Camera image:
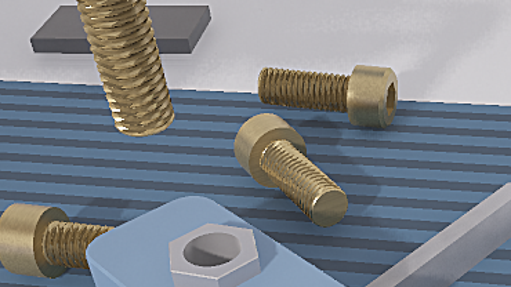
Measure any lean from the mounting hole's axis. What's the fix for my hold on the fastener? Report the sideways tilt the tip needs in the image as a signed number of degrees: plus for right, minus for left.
-2°
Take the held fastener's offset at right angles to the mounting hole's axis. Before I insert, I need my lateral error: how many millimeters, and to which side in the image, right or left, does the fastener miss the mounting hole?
12.2 mm, left
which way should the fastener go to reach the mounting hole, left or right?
right
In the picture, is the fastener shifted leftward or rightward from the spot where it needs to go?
It's shifted leftward.
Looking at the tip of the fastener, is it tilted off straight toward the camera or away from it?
Away
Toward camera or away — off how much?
16.3 mm away from the camera.
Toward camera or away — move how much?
16.3 mm toward the camera.
